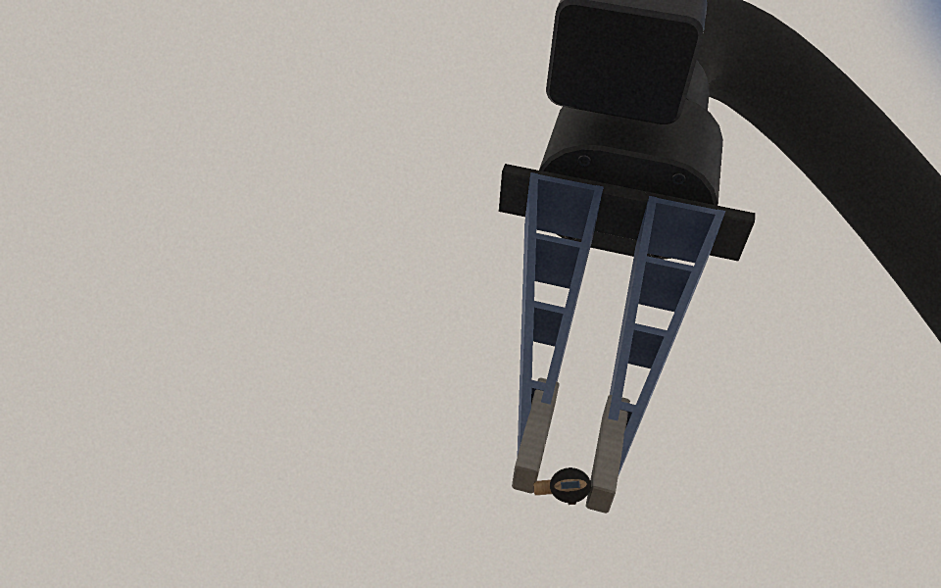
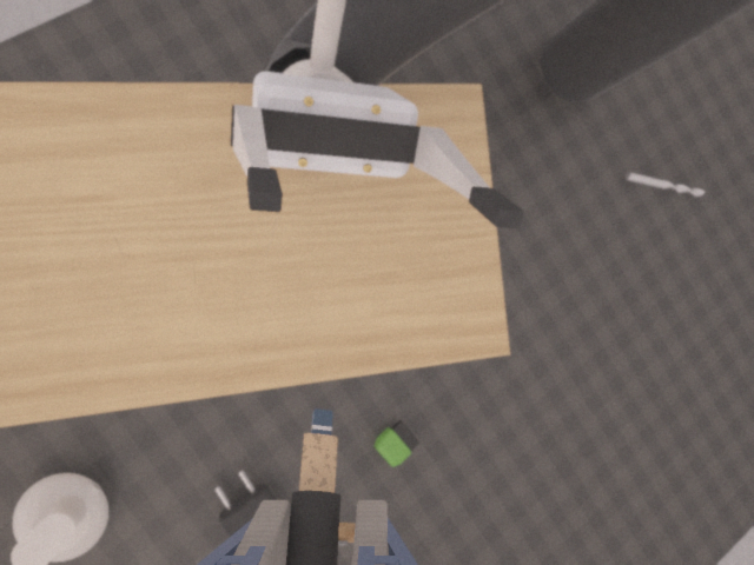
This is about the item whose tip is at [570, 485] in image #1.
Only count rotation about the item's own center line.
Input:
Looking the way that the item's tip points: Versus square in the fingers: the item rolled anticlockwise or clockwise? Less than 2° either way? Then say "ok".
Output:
clockwise
